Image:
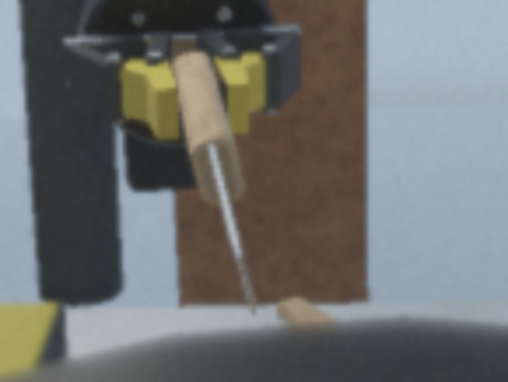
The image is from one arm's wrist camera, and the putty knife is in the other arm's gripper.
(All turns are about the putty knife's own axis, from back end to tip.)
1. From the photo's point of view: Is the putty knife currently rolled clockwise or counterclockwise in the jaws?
counterclockwise

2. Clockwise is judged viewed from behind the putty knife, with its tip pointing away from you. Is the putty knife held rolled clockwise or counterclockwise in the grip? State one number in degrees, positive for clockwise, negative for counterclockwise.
13
